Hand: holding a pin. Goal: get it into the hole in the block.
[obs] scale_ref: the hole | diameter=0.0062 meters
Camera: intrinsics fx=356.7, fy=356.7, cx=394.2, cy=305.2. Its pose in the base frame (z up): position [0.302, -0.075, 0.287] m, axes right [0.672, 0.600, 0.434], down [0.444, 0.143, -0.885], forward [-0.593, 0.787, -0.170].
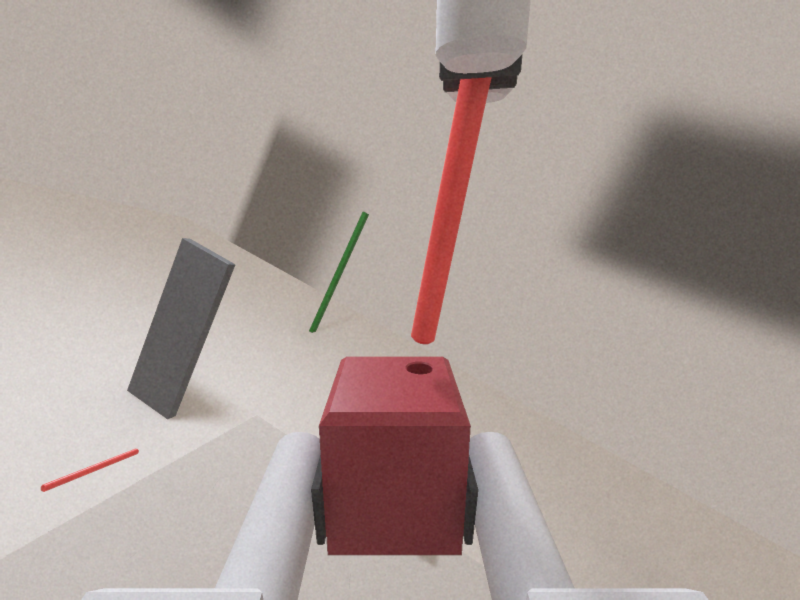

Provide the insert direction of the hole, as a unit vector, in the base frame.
[0.26, 0.36, -0.90]
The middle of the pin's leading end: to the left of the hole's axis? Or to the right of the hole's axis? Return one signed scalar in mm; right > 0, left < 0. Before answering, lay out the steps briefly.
Tip at (422, 340), hole at (419, 367)
Gap along the axis ≈ 6.2 mm
Pushed straight in, it lands at (421, 364)
Its miss has a component of 1.8 px right
Scale that way ≈ 4.17 px/mm
Offset = 1.8 / 4.17 = 0.4 mm
Answer: 0.4
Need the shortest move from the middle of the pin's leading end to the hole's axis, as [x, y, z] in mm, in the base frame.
[0.8, -1.5, -0.4]
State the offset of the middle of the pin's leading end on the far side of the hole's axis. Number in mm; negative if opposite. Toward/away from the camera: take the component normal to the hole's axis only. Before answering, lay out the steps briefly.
Tip at (422, 340), hole at (419, 367)
Gap along the axis ≈ 6.2 mm
Pushed straight in, it lands at (421, 364)
Its miss has a component of 3.1 px to the far side
Scale that way ≈ 1.83 px/mm
Offset = 3.1 / 1.83 = 1.7 mm
Answer: 1.7
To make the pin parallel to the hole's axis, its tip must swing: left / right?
right
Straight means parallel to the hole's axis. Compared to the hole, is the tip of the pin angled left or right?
Left.
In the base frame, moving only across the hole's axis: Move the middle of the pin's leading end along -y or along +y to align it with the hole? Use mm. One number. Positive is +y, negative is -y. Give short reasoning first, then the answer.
Move right ≈ -0.4 mm, along [0.72, 0.54, 0.43]
Move to the far side ≈ -1.7 mm, along [-0.64, 0.76, 0.12]
y: -0.4 × 0.54 + -1.7 × 0.76 = -1.5 mm
Answer: -1.5
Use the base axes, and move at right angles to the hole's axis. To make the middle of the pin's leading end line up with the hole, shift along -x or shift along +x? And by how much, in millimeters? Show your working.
Move right ≈ -0.4 mm, along [0.72, 0.54, 0.43]
Move to the far side ≈ -1.7 mm, along [-0.64, 0.76, 0.12]
x: -0.4 × 0.72 + -1.7 × -0.64 = 0.8 mm
Answer: 0.8 mm +x
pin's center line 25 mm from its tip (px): (443, 235)
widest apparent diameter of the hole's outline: 26 px
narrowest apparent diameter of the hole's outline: 11 px
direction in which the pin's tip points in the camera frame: [-0.17, 0.94, 0.28]
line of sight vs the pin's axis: 69°
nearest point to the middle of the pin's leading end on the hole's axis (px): (420, 343)
